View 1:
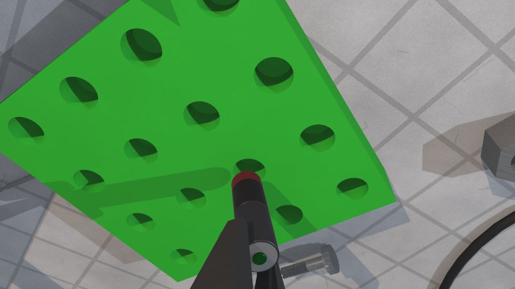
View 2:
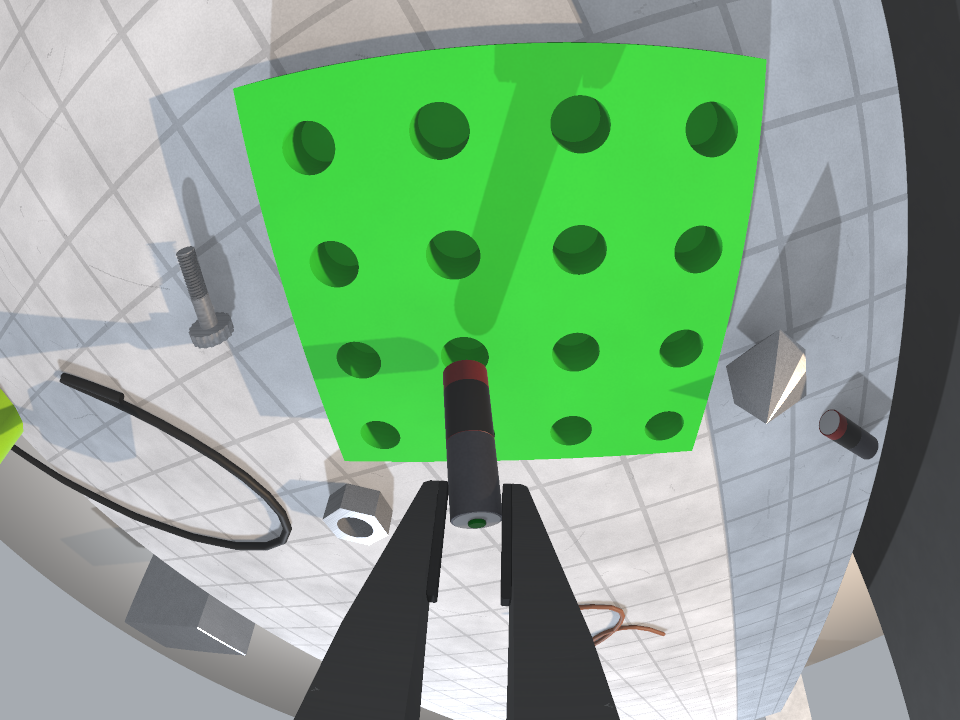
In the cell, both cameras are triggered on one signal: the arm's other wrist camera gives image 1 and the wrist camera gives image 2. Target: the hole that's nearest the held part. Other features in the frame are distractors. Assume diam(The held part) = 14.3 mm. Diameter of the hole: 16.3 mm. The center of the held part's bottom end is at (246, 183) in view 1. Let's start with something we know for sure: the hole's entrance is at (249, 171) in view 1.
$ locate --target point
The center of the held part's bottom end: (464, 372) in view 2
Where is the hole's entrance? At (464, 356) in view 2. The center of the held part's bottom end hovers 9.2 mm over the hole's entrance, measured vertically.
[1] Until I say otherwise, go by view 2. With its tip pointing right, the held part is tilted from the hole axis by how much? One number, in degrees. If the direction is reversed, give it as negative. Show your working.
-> Tip at (464, 372)
50 mm back along its center line: (476, 521)
If it were straight, that would be at (452, 499)
The difference has a component of 27.8 px right
At about 3.89 px/mm, that's 27.8 / 3.89 = 7.1 mm
Its rear end leans asin(7.1 / 50) = 8° that way, so its tip points left
Answer: -8
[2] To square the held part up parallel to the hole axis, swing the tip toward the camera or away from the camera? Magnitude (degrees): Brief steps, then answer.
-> Tip at (464, 372)
50 mm back along its center line: (476, 521)
If it were straight, that would be at (452, 499)
The difference has a component of 25.4 px away from the camera
At about 2.19 px/mm, that's 25.4 / 2.19 = 11.6 mm
Its rear end leans asin(11.6 / 50) = 13° that way, so its tip points toward the camera
Answer: away, 13°
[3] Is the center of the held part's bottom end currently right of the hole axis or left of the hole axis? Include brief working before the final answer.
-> Tip at (464, 372), hole at (464, 356)
Gap along the axis ≈ 9.2 mm
Pushed straight in, it lands at (466, 355)
Its miss has a component of 1.8 px right
Scale that way ≈ 2.97 px/mm
Offset = 1.8 / 2.97 = 0.6 mm
Answer: right
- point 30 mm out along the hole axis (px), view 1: (245, 218)
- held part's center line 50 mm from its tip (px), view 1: (259, 257)
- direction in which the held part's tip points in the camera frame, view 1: [-0.12, -0.41, 0.90]
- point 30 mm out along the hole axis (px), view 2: (458, 419)
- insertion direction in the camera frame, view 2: [0.04, -0.61, 0.79]
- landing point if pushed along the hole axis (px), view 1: (247, 170)
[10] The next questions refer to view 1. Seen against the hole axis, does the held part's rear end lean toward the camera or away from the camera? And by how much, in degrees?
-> toward, 14°
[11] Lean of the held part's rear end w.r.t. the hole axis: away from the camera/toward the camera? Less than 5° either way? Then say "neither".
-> toward
